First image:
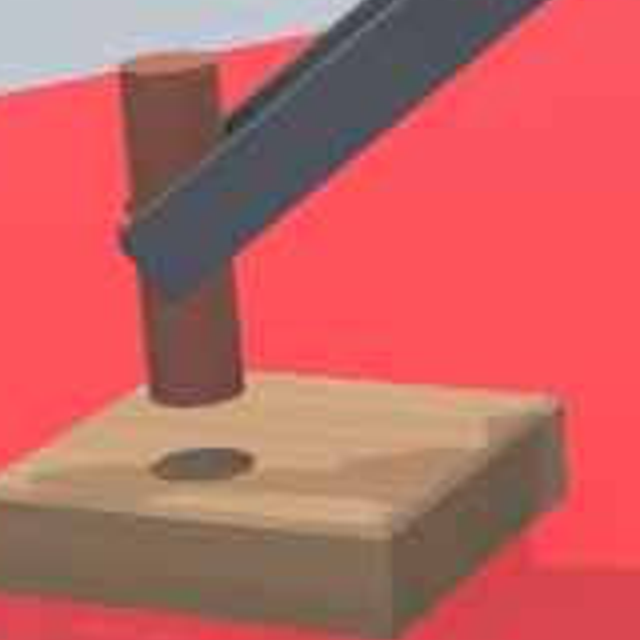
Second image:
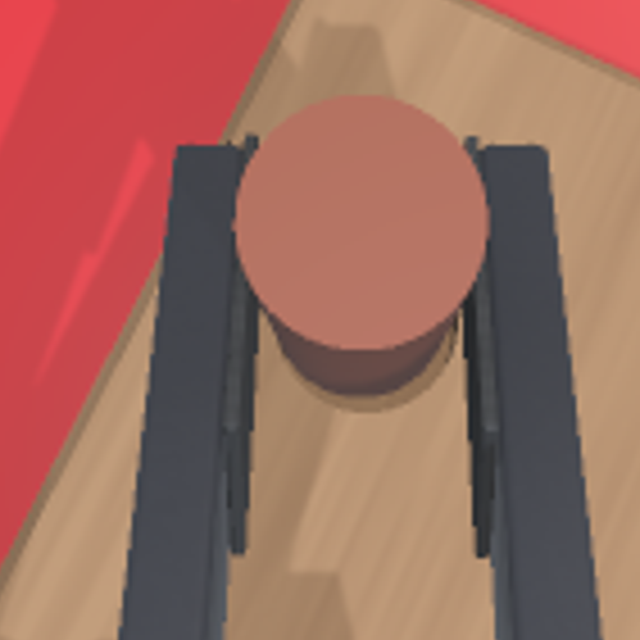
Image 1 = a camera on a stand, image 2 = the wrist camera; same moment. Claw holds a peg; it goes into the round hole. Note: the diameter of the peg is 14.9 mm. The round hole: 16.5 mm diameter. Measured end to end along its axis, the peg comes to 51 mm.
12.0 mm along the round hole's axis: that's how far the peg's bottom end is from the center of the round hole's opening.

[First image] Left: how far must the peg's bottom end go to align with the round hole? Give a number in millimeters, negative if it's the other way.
0.1
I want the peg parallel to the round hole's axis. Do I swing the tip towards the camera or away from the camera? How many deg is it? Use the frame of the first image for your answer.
0°
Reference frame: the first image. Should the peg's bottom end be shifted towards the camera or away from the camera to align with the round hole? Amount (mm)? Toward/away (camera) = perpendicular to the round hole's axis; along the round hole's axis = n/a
Away, 0.6 mm
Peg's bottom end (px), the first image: (196, 392)
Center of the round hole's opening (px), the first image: (202, 465)
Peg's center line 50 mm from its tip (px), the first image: (168, 69)
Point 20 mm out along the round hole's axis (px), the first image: (191, 341)
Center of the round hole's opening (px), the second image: (366, 317)
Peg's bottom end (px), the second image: (360, 306)
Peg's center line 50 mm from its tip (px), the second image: (361, 222)
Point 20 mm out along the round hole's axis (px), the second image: (367, 294)
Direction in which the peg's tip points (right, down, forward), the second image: [0.01, 0.34, 0.94]
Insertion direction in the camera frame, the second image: [0.01, 0.33, 0.94]
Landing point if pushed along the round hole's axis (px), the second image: (360, 319)
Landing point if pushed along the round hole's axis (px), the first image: (203, 466)
